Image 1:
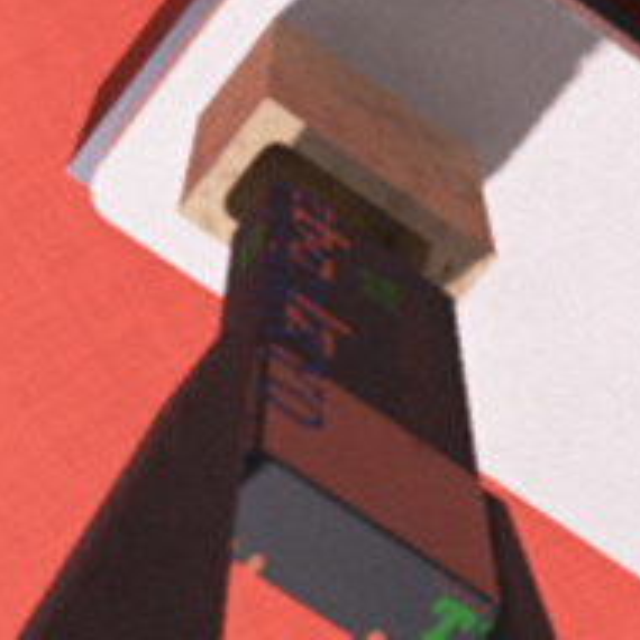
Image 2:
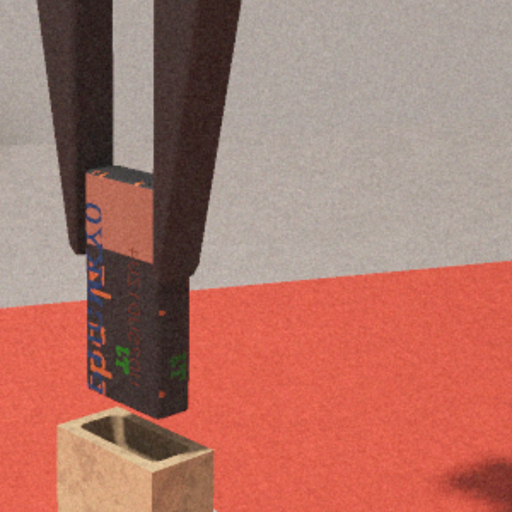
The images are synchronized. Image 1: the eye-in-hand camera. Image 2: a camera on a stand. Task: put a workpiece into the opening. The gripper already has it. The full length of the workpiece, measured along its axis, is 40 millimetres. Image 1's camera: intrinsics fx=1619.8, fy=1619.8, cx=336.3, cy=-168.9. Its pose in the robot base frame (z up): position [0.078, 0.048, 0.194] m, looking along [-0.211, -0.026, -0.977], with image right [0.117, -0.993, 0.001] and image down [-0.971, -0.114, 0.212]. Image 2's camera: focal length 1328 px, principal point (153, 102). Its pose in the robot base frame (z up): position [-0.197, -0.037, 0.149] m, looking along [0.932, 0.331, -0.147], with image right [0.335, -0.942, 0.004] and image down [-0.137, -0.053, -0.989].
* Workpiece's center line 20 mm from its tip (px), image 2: (136, 288)
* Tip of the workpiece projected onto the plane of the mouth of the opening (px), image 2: (137, 437)
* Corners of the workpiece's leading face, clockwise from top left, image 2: (84, 388), (118, 378), (192, 410), (157, 421)
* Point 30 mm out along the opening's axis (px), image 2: (134, 271)
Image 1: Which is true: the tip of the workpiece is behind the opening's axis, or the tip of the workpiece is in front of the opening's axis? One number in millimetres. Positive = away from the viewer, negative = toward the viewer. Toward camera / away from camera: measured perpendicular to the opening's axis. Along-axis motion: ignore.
-0.2
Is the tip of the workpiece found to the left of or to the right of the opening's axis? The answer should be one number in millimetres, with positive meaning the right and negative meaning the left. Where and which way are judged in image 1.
0.5
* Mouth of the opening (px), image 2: (133, 437)
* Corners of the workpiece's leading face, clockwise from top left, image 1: (277, 172), (462, 299), (408, 363), (224, 239)
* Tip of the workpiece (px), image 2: (137, 398)
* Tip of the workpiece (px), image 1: (343, 269)
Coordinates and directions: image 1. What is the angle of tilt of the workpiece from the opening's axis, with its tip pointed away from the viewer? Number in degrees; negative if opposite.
0
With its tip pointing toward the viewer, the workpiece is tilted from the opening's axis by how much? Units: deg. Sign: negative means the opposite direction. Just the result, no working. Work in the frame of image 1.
0
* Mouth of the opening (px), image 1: (337, 235)
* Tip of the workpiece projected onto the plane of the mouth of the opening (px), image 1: (343, 233)
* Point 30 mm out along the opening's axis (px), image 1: (338, 421)
